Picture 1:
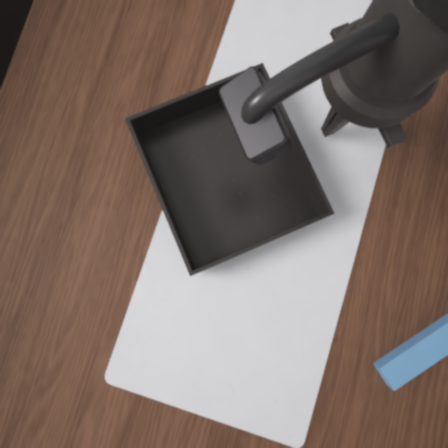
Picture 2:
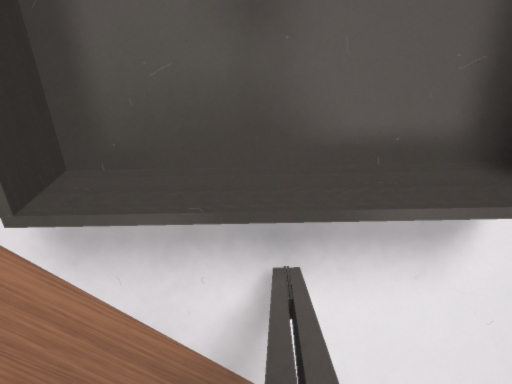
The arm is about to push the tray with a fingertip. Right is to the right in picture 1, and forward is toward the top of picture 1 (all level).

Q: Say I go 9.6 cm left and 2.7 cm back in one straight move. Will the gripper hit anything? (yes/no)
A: yes
